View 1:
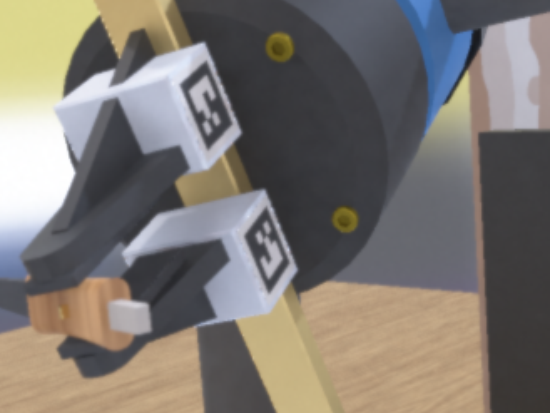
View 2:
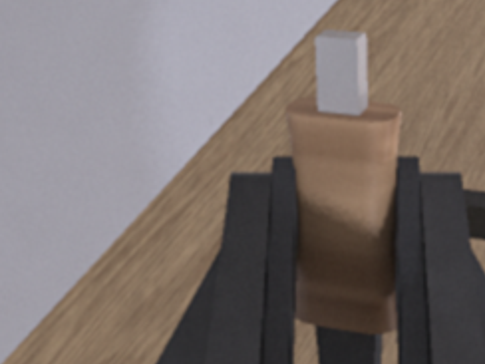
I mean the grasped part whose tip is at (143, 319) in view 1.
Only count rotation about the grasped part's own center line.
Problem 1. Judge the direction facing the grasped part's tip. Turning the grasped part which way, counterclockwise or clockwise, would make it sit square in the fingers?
Counterclockwise

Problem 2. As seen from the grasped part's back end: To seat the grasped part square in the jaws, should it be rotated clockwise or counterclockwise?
Clockwise

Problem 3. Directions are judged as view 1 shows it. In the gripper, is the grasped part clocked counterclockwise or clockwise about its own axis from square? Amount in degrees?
21° clockwise
